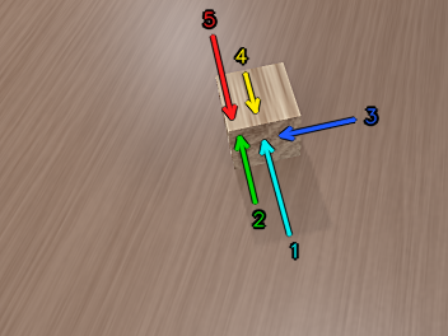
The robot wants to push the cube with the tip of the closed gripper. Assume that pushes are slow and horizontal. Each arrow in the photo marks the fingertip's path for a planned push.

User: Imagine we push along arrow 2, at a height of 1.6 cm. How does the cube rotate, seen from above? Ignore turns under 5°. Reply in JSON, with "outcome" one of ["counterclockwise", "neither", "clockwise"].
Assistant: {"outcome": "clockwise"}
